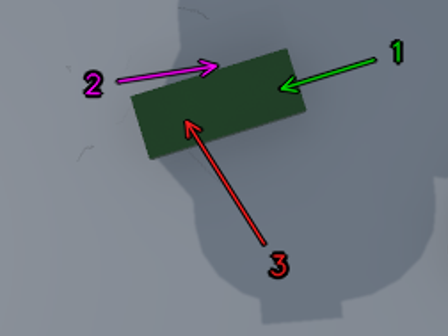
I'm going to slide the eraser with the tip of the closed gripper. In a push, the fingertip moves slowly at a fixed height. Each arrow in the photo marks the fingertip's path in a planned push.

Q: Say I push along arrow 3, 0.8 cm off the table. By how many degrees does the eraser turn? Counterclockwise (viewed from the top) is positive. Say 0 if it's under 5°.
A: -27
